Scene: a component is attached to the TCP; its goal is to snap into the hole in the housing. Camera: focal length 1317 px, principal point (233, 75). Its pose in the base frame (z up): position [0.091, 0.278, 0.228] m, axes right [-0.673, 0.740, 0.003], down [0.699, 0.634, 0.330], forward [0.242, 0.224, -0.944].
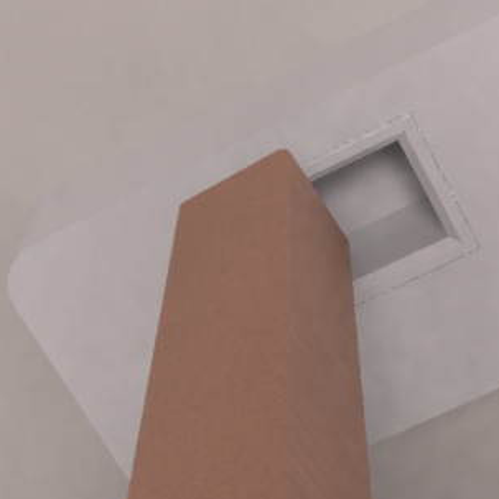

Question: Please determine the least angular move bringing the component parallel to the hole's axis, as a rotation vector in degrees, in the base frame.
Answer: [-1, -2, 0]
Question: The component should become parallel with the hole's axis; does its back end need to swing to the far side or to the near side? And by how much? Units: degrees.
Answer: Near side, 1 degree
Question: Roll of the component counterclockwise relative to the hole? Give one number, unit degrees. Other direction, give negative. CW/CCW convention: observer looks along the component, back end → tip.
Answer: 4
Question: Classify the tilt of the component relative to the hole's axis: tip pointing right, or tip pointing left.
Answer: Right
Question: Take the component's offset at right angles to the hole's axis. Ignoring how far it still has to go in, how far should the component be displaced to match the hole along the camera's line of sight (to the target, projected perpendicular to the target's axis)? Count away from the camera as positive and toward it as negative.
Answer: +11 mm
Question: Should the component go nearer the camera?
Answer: No
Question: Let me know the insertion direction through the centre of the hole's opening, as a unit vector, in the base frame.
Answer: [0.00, 0.00, -1.00]
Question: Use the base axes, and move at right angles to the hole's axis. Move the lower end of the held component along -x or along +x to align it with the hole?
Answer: -x
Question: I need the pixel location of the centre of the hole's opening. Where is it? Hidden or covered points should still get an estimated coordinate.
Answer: (371, 218)
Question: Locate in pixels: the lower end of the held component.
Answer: (264, 226)
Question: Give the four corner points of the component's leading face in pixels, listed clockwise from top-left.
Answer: (175, 206), (286, 145), (352, 246), (243, 304)
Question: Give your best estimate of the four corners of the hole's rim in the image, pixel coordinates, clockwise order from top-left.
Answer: (290, 196), (399, 143), (450, 241), (344, 290)
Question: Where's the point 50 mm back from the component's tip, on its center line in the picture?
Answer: (256, 416)
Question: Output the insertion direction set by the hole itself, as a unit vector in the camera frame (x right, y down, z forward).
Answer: [0.00, -0.33, 0.94]
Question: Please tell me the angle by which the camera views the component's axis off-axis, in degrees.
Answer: 27 degrees
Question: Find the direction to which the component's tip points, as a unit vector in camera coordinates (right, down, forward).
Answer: [0.04, -0.35, 0.94]
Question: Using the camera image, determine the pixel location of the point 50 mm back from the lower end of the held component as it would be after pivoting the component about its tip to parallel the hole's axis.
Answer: (274, 410)
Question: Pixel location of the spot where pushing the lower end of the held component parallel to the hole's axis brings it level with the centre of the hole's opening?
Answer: (261, 176)
